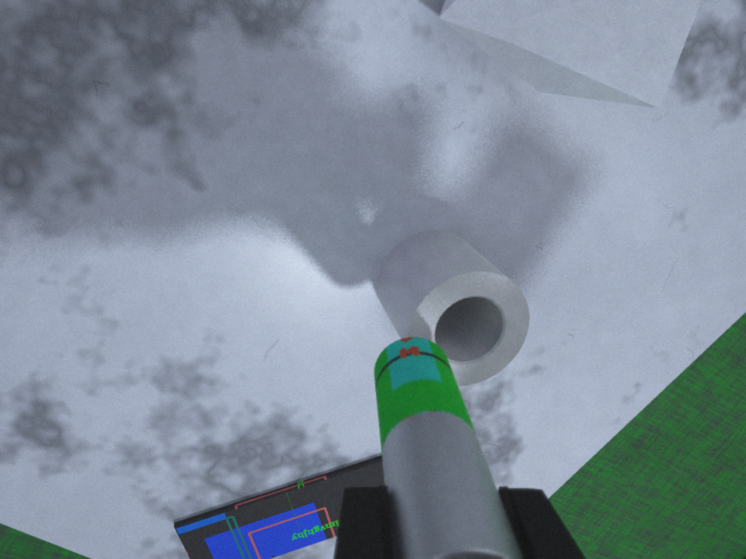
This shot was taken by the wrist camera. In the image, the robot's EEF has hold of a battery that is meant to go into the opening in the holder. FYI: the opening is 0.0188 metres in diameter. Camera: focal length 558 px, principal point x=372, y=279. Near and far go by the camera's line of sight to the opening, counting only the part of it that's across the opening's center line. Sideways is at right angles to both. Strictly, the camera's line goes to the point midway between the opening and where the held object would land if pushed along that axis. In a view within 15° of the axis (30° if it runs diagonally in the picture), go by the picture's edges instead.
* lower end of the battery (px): x=411, y=370
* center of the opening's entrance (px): x=470, y=331
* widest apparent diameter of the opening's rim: 73 px
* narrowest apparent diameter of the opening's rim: 59 px
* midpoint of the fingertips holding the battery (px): x=441, y=499
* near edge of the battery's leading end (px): x=392, y=342
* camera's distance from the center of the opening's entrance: 14.6 cm
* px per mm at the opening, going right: 3.9
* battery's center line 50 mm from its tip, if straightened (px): x=500, y=534
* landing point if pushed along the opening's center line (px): x=402, y=354

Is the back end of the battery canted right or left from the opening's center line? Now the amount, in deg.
left, 6 deg

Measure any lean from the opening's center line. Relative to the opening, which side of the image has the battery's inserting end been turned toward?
Right

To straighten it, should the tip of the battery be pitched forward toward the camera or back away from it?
The tip should be pitched forward toward the camera.

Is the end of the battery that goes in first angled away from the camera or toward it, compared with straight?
away
